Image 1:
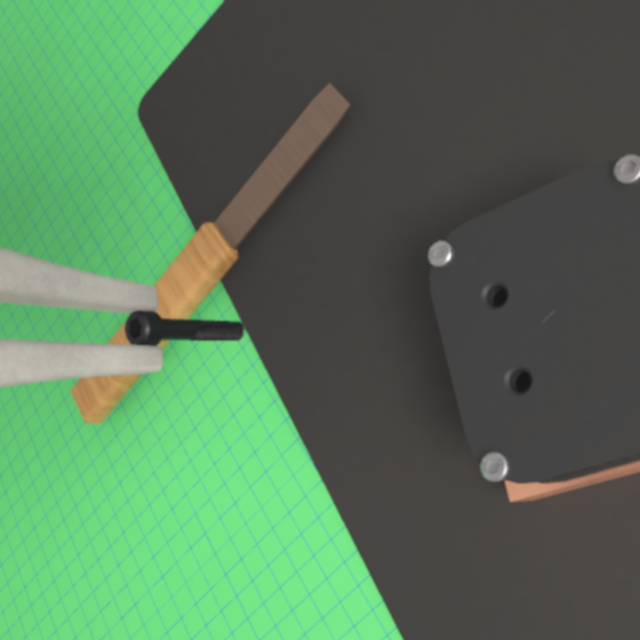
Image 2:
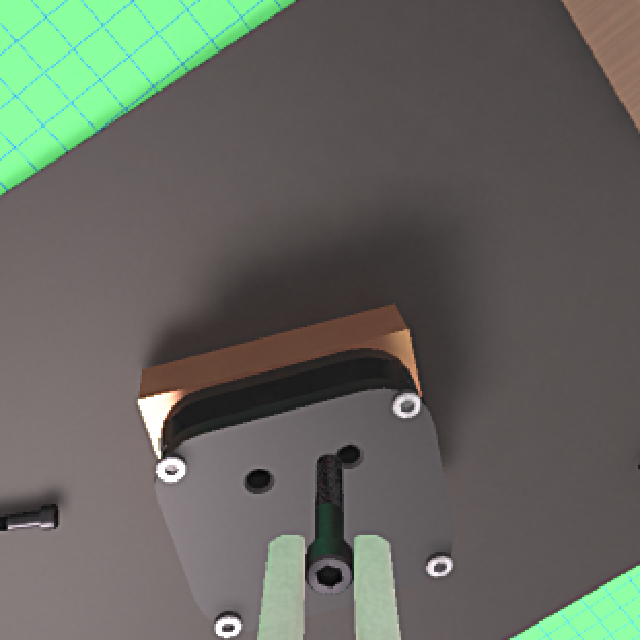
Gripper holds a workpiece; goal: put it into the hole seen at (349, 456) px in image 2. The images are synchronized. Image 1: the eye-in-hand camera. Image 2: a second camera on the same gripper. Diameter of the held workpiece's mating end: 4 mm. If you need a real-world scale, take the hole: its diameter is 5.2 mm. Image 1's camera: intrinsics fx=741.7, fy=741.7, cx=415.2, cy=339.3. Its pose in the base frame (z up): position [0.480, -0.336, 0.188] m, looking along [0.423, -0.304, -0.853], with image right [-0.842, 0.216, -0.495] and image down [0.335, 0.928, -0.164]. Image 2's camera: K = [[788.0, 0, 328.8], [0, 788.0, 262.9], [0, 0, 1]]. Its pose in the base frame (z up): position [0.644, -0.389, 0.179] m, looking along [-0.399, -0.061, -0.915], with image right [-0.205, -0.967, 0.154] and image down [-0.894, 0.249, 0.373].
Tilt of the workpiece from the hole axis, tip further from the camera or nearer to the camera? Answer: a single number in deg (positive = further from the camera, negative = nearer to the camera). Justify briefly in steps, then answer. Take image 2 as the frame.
Tip at (329, 463)
20 mm back along its center line: (329, 555)
If it were straight, that would be at (353, 559)
The difference has a component of 9.4 px nearer to the camera
At about 6.09 px/mm, that's 9.4 / 6.09 = 1.5 mm
Its back end leans asin(1.5 / 20) = 4° that way, so its tip points further from the camera
So: 4
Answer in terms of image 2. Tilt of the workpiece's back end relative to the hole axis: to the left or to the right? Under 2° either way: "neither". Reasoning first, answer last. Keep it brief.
Tip at (329, 463)
20 mm back along its center line: (329, 555)
If it were straight, that would be at (353, 559)
The difference has a component of 22.1 px to the left
At about 7.92 px/mm, that's 22.1 / 7.92 = 2.8 mm
Its back end leans asin(2.8 / 20) = 8° that way, so its tip points to the right
So: Left
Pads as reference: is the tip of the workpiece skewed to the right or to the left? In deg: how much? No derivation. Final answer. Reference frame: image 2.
0°
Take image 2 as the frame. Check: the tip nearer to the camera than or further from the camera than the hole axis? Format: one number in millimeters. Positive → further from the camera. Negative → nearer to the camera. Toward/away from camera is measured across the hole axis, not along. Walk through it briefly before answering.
Image 2: tip at (329, 463), hole at (349, 456)
Image 1: tip at (237, 331), hole at (495, 295)
Let g be the gap along the axis, d the offset away from image 2's camera, and s the offset to the right in image 2
s ≈ -3.9 mm
In image 2 it looks 0.1 mm out along the axis: 0.61 g + 0.8 d + 0.01 s = 0.1
In image 1 it looks 40.9 mm out along the axis: 0.46 g - 0.59 d + 0.66 s = 40.9
Solving: g = 47.9 mm, d = -36.3 mm
So: -36.3
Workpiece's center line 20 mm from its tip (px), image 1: (153, 329)
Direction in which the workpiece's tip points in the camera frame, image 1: [0.52, 0.01, 0.85]
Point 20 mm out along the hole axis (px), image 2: (367, 515)
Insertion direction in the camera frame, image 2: [-0.15, -0.37, 0.91]
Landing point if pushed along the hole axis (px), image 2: (293, 322)
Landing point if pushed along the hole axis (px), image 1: (371, 364)
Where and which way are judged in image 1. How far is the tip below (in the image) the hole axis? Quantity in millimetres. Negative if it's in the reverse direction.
25.9
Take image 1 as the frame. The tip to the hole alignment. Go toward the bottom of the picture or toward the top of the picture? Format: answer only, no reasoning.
Up
